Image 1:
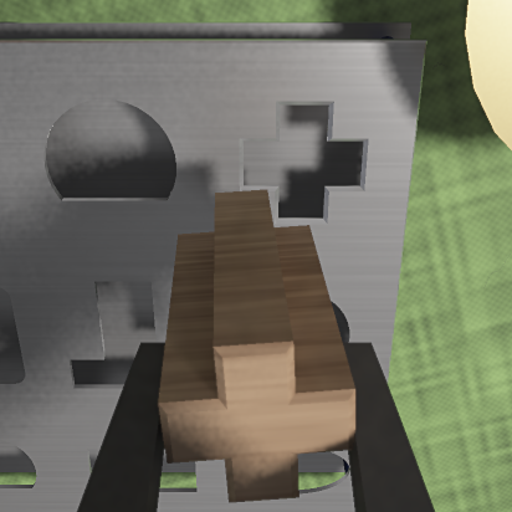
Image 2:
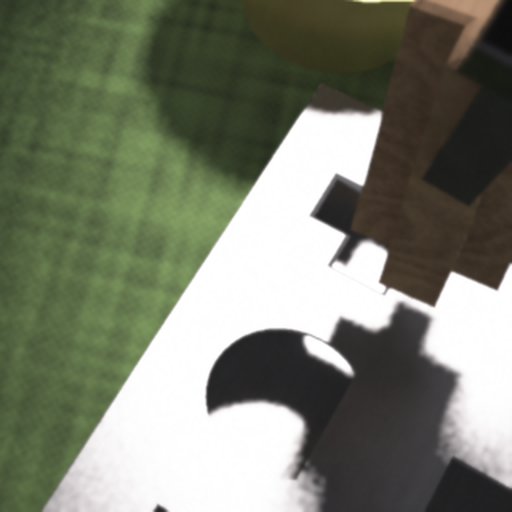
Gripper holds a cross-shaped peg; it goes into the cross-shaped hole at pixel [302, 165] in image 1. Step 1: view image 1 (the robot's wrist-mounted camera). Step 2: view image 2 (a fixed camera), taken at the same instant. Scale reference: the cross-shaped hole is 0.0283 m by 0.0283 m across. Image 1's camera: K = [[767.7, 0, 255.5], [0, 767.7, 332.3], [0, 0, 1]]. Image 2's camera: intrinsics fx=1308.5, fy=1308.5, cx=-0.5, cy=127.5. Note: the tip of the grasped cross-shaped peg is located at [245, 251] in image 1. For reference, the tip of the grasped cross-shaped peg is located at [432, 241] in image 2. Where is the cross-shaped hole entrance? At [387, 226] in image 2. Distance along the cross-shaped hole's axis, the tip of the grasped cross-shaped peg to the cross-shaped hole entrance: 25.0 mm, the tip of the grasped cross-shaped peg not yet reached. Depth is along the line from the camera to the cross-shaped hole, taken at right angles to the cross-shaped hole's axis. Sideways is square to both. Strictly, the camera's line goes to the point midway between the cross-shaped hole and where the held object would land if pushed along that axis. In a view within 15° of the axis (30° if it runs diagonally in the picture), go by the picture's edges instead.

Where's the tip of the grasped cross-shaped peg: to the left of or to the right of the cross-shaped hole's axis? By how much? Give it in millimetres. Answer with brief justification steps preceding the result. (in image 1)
Tip at [245, 251], cross-shaped hole at [302, 165]
Gap along the axis ≈ 25.0 mm
Pushed straight in, it lands at [246, 205]
Its miss has a component of 58.4 px to the left
Scale that way ≈ 4.14 px/mm
Offset = 58.4 / 4.14 = 14.1 mm
Answer: Left, 14.1 mm
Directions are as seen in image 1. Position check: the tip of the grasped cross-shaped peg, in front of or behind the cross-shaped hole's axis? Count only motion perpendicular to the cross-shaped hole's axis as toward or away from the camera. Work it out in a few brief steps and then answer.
Image 1: tip at [245, 251], cross-shaped hole at [302, 165]
Image 2: tip at [432, 241], cross-shaped hole at [387, 226]
Let g be the gap along the axis, d the offset away from image 1's camera, and s the offset to the right in image 1
s ≈ -14.1 mm
In image 1 it looks 16.0 mm out along the axis: 0.35 g + 0.93 d + 0.1 s = 16.0
In image 2 it looks 0.4 mm out along the axis: 0.52 g - 0.05 d + 0.85 s = 0.4
Solving: g = 24.7 mm, d = 9.4 mm
Answer: Behind
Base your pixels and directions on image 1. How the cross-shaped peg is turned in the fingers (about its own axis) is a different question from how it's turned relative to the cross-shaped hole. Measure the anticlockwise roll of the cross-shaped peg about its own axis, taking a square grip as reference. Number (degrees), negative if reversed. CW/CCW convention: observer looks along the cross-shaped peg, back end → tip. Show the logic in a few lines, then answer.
Across its tip, its midline runs from [186, 255] to [304, 246]
Square in the fingers, that would run from [186, 252] to [304, 250]
So it's rolled about 3° anticlockwise
Answer: 3
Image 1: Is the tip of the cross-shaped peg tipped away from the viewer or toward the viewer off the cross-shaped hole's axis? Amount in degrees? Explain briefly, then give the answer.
If it were straight, the cross-shaped peg would be seen about 26° from end-on
It's seen about 24° from end-on
Its back end leans 26 - 24 = 2° toward the viewer, so its tip points away from the viewer
Answer: Away, 2°
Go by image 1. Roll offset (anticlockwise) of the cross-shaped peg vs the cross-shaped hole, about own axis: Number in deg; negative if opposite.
3
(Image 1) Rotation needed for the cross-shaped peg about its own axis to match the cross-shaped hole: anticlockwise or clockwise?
Clockwise
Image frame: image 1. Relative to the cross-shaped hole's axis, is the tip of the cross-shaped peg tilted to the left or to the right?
Left
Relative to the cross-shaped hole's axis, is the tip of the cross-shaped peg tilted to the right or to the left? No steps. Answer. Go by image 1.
Left
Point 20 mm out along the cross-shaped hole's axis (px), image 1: [307, 198]
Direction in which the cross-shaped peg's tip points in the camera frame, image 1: [-0.04, -0.49, 0.87]
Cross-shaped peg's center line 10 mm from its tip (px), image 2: [442, 212]
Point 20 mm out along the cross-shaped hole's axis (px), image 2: [406, 178]
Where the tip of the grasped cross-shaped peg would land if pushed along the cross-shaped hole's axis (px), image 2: [405, 300]
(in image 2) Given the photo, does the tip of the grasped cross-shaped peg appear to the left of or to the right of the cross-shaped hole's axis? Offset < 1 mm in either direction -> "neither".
Right
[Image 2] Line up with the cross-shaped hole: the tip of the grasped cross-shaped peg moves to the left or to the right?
Left
